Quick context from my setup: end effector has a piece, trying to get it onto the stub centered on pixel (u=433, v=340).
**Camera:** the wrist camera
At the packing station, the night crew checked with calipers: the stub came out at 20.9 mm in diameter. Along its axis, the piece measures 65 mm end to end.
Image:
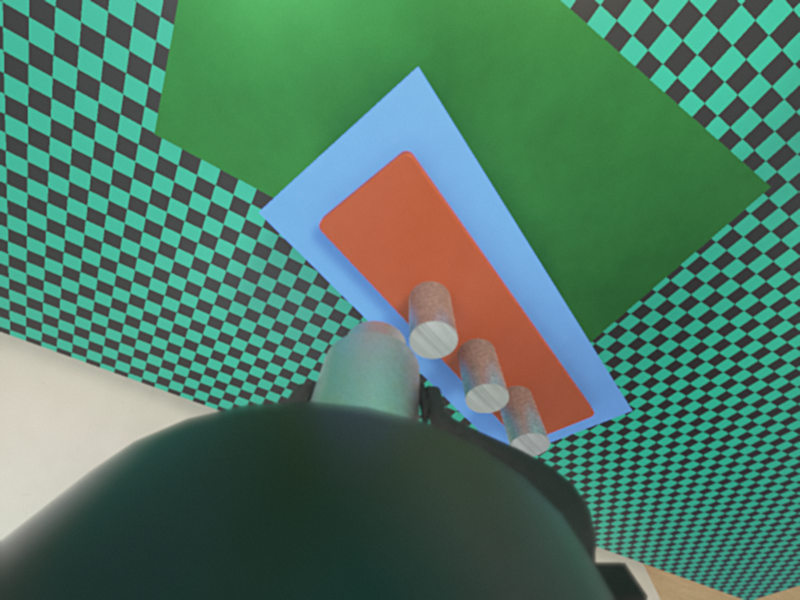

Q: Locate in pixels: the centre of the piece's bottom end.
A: (376, 344)
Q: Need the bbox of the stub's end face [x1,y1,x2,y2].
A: [409, 321, 457, 358]
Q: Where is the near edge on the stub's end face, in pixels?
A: (434, 321)
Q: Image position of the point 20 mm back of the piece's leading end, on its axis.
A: (370, 379)
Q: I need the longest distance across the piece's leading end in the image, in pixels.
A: 60
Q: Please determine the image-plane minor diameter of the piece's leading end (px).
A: 46
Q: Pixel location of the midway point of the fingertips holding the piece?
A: (368, 389)
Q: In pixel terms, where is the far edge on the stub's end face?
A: (432, 358)
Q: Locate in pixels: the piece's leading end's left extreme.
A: (346, 343)
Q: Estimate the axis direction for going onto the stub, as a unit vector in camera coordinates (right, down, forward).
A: [0.02, -0.54, 0.84]
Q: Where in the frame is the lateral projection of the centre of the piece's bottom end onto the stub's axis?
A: (434, 348)
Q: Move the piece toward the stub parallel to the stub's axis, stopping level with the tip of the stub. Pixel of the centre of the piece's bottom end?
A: (376, 337)
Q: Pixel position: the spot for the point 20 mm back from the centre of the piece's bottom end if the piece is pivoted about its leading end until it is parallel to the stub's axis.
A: (371, 380)
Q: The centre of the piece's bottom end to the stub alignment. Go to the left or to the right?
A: Right
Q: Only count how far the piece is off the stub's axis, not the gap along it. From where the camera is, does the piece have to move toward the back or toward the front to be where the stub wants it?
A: back
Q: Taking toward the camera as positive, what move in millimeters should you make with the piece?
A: -1.5 mm
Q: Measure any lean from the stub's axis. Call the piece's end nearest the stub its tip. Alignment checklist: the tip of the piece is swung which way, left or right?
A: right
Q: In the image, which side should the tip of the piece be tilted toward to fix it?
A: Left
